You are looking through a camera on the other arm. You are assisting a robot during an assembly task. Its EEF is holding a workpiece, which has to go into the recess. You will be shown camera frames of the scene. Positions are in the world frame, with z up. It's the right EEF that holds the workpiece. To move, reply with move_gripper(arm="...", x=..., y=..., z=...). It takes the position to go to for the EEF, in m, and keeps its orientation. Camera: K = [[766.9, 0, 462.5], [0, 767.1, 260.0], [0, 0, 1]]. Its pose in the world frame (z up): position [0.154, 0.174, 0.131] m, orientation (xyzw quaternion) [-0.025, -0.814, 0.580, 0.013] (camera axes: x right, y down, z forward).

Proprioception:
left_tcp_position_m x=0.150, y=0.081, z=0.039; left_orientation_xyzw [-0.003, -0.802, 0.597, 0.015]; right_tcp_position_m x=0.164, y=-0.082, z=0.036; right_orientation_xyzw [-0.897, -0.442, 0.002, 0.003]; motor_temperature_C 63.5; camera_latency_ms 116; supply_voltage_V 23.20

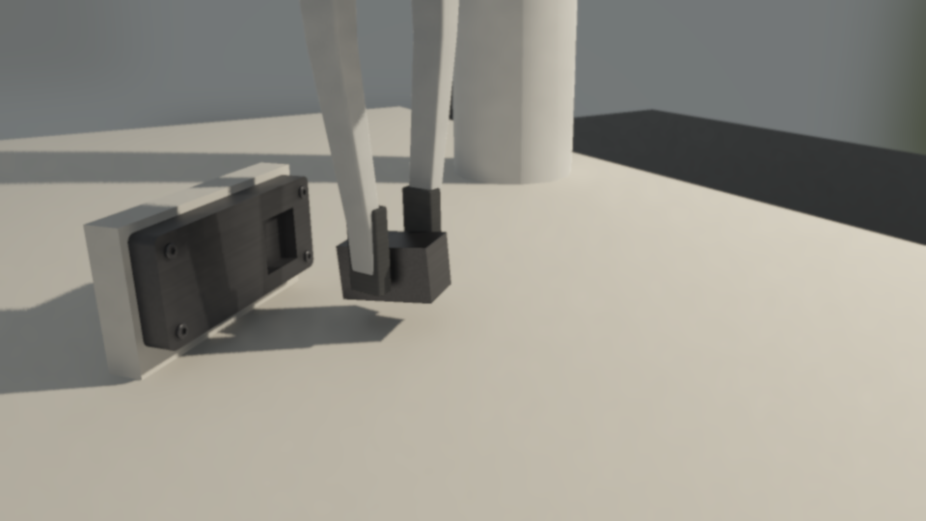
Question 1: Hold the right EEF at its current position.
move_gripper(arm="right", x=0.164, y=-0.082, z=0.036)

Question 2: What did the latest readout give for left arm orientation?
[-0.003, -0.802, 0.597, 0.015]
